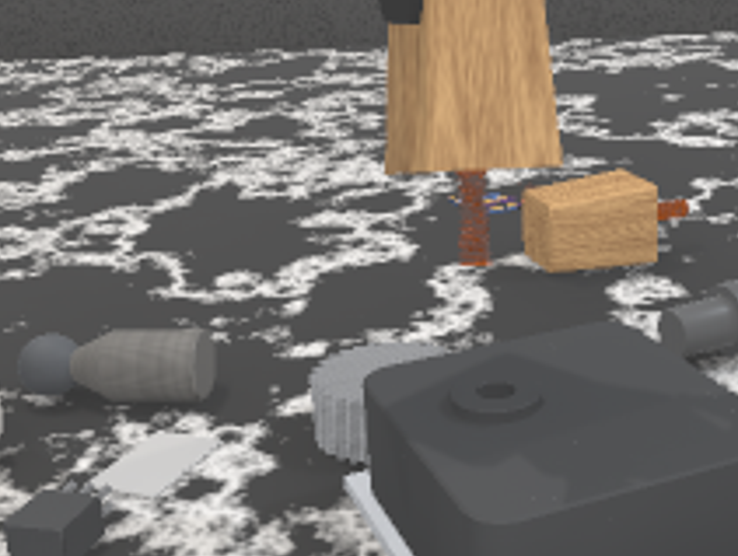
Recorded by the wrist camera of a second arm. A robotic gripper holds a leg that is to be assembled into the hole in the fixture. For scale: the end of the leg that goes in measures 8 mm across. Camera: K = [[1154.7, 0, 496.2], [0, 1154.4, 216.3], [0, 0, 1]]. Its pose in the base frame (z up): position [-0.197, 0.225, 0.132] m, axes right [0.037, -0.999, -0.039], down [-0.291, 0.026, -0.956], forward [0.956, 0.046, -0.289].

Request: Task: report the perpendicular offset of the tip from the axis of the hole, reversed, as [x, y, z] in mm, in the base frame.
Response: [-2.7, -3.5, 0.0]
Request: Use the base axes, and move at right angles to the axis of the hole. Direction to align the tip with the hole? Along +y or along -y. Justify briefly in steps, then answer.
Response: Move right ≈ 3.3 mm, along [0.06, -1.00, 0.00]
Move farther from the camera ≈ -2.9 mm, along [1.00, 0.06, 0.00]
y: 3.3 × -1.0 + -2.9 × 0.06 = -3.5 mm
Answer: -y
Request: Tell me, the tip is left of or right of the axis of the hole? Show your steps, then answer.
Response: Tip at (476,264), hole at (495,390)
Gap along the axis ≈ 30.8 mm
Pushed straight in, it lands at (481,385)
Its miss has a component of 13.9 px left
Scale that way ≈ 4.17 px/mm
Offset = 13.9 / 4.17 = 3.3 mm
Answer: Left
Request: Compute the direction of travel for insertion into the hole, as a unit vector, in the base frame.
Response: [0.00, 0.00, -1.00]
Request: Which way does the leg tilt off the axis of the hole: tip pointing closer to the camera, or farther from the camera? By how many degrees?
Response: 15° closer
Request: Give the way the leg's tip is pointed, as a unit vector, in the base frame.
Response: [-0.26, -0.02, -0.97]
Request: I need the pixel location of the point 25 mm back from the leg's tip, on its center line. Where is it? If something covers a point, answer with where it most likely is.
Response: (471,157)
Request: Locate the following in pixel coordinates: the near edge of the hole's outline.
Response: (496,398)
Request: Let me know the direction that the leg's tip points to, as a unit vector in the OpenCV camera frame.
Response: [0.05, 1.00, 0.03]
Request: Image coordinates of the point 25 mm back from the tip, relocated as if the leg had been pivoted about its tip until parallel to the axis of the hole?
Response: (471,160)
